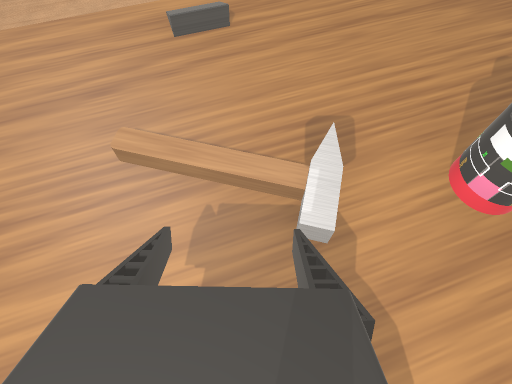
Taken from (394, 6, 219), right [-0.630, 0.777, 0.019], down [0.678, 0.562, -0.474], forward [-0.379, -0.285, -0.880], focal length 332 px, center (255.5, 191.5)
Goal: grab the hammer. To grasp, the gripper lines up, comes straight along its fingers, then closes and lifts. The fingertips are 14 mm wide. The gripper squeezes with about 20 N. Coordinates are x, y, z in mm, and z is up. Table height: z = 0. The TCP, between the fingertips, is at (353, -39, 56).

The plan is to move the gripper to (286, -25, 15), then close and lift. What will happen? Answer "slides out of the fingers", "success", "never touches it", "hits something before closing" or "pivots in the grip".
success

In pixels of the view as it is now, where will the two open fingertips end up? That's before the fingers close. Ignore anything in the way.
(269, 200) and (360, 202)

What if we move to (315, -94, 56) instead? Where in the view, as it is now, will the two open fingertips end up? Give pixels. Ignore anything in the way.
(153, 138) and (257, 140)

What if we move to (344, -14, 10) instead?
(224, 277) and (324, 279)
